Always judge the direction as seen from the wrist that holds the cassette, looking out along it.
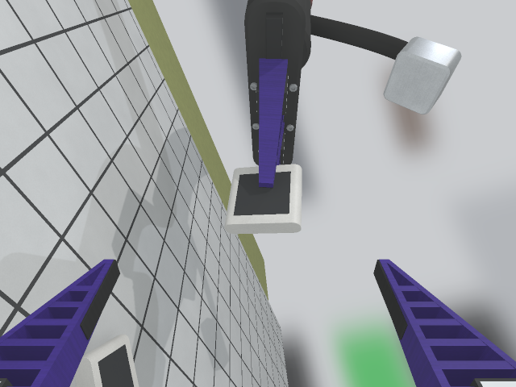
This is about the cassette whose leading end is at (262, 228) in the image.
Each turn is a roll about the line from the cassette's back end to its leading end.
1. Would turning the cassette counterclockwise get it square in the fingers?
yes
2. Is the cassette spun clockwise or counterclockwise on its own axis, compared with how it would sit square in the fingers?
clockwise
